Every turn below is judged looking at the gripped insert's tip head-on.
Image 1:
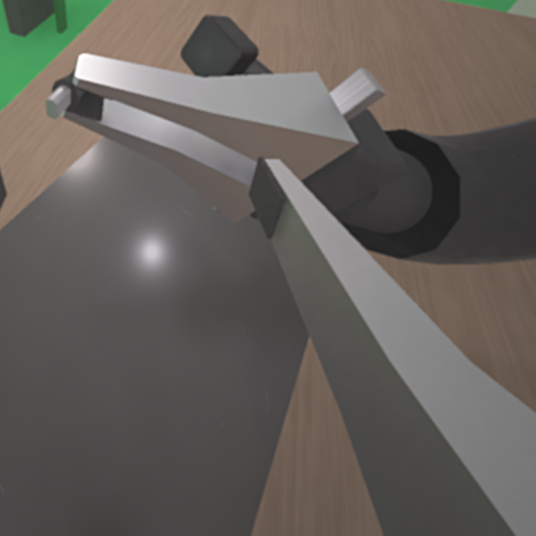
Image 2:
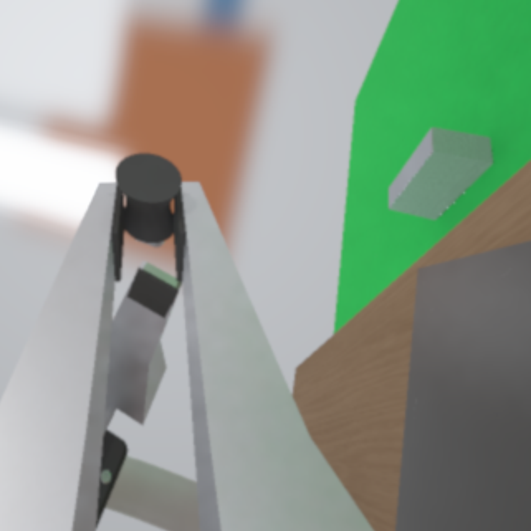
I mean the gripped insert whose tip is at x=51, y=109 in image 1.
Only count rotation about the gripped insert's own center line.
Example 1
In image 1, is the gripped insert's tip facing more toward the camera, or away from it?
Toward

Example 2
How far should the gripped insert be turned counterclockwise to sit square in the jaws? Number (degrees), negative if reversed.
-20

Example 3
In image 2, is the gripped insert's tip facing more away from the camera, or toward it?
Away
